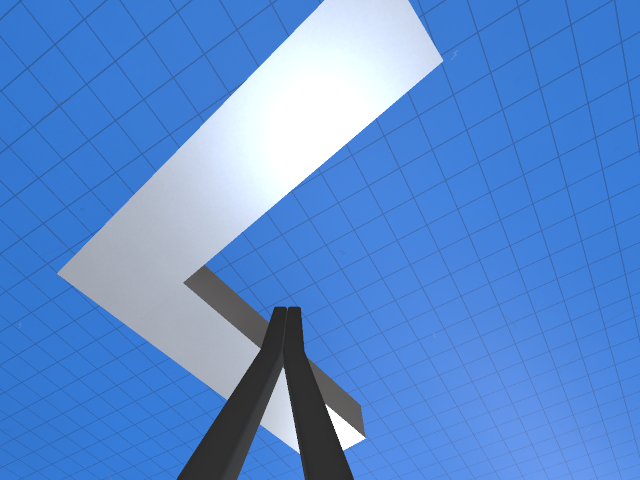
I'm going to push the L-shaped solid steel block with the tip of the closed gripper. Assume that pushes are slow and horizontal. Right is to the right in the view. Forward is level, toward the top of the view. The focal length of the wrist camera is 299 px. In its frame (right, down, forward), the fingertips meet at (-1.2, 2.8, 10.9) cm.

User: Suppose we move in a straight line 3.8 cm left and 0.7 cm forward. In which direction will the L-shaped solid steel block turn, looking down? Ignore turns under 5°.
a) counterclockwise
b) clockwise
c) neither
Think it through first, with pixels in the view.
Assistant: The push goes from (287, 316) to (179, 301).
In the view, it goes mostly left.
The center of mass is at (248, 277).
The push's line passes below the center of mass.
Pushing left, below the center of mass, turns it clockwise.
Answer: b
